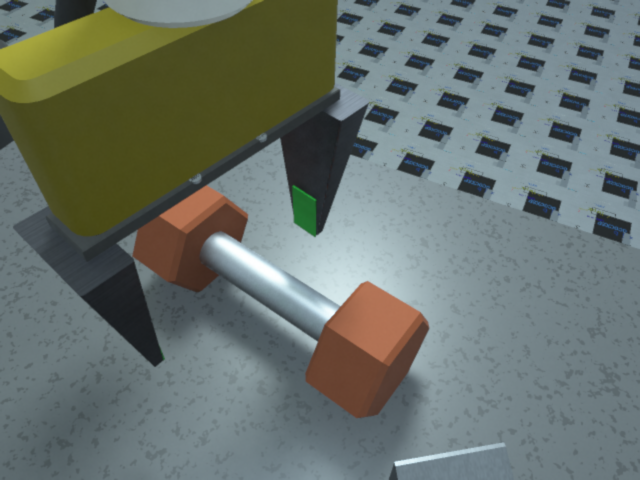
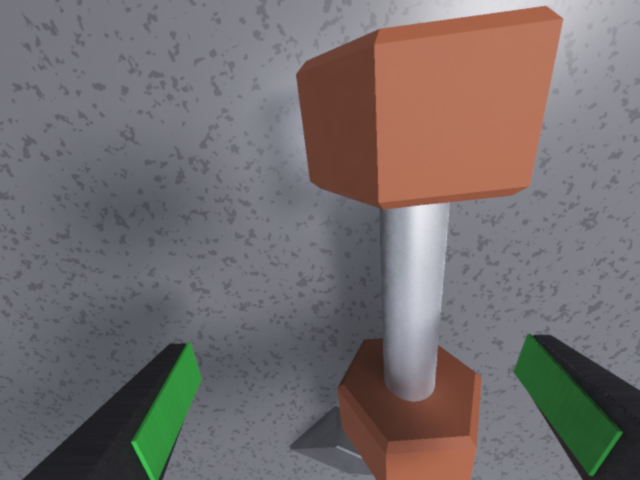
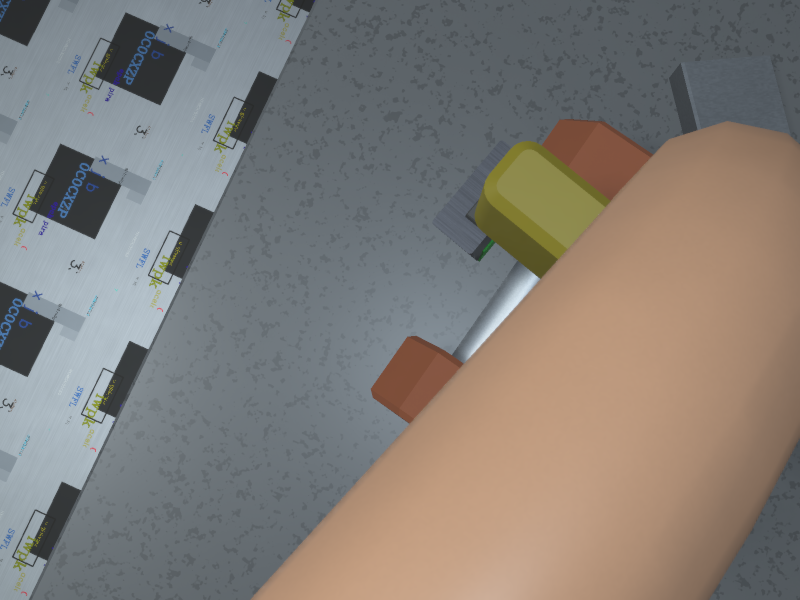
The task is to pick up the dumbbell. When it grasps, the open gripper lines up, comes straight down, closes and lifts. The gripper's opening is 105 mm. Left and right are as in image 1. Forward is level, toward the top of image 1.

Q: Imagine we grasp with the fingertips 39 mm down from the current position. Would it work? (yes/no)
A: yes

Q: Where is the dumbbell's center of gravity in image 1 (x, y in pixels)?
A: (273, 287)
